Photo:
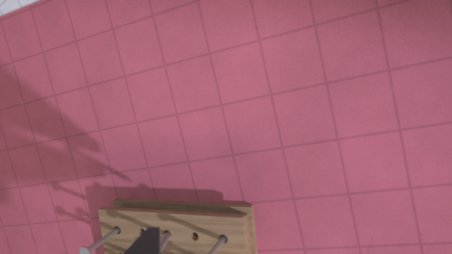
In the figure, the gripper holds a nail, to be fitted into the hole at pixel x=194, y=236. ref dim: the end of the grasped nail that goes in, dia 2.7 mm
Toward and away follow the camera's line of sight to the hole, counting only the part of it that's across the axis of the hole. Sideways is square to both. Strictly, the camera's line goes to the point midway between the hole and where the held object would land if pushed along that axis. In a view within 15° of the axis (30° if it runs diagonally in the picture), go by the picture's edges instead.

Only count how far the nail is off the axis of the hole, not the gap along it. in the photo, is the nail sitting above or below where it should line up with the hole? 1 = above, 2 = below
1

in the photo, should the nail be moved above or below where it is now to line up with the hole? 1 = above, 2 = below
2

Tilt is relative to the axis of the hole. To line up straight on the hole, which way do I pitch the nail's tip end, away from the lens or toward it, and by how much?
Toward the lens, 14°
